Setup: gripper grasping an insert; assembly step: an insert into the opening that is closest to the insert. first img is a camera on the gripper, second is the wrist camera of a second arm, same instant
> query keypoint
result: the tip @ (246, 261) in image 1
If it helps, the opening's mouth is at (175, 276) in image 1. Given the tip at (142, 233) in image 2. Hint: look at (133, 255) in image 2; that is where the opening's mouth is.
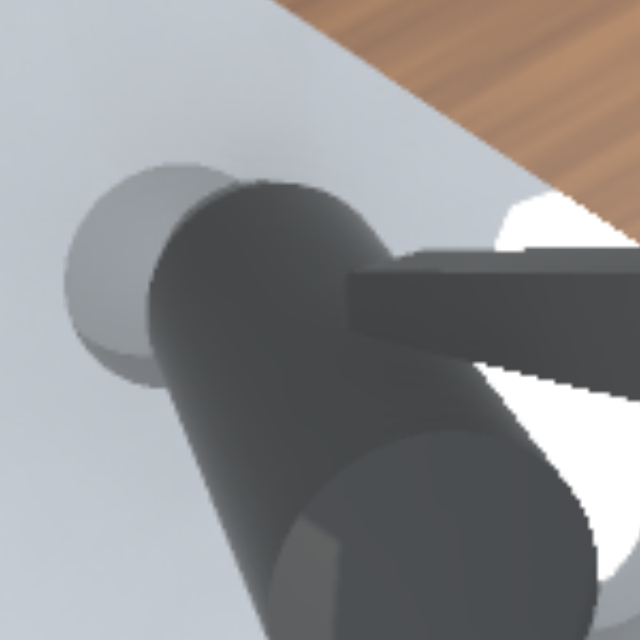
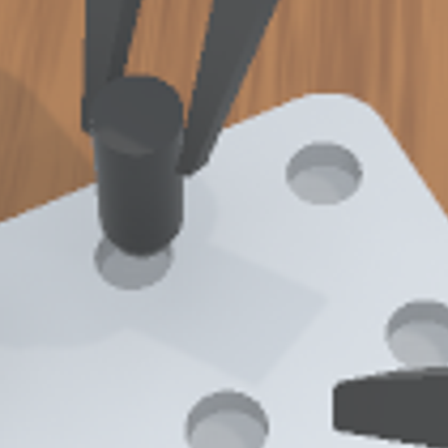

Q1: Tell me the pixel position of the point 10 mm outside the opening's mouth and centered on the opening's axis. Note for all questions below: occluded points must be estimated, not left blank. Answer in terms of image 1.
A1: (216, 319)
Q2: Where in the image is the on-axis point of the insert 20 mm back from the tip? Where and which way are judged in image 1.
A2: (324, 398)
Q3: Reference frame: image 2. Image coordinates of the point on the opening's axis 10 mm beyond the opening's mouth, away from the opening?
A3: (128, 223)
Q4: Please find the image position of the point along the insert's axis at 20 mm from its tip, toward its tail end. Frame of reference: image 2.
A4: (140, 177)
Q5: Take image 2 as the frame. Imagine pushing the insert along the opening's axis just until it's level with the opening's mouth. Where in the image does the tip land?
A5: (142, 236)
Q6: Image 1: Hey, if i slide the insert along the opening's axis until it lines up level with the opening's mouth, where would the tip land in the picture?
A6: (243, 258)
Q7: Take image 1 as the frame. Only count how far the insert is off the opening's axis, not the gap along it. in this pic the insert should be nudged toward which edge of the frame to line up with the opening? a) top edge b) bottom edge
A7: b
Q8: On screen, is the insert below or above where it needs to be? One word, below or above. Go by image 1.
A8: above
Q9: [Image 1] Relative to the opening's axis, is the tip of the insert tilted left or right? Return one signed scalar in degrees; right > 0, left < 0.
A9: 3
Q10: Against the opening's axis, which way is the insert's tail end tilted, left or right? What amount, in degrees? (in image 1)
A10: 3° left
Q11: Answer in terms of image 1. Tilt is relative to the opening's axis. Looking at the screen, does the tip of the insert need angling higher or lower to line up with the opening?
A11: Lower
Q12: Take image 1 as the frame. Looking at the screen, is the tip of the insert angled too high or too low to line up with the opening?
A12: Too high
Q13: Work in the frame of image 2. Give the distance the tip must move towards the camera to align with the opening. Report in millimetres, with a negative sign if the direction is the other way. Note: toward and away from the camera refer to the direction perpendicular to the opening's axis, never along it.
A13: 3.6
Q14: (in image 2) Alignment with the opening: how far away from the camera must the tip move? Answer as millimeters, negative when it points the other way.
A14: -3.6
